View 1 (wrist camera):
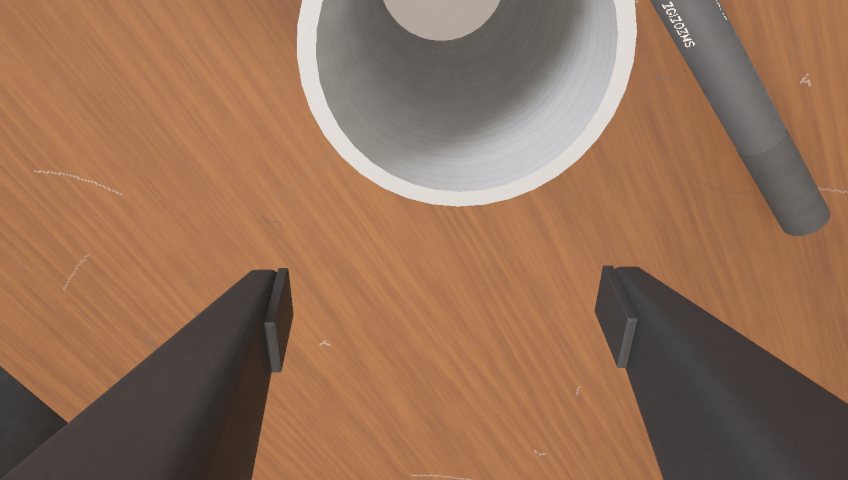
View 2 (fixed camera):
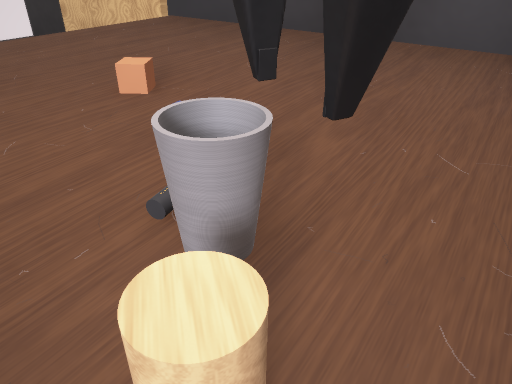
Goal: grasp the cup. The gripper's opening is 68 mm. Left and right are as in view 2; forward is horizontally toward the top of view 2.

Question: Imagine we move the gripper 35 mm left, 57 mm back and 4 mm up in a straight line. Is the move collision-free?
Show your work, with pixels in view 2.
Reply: Path of the gripper's tip: (296, 95) to (227, 126)
Height above the table: 91 mm to 95 mm
Nothing is in the way.
Answer: Yes.
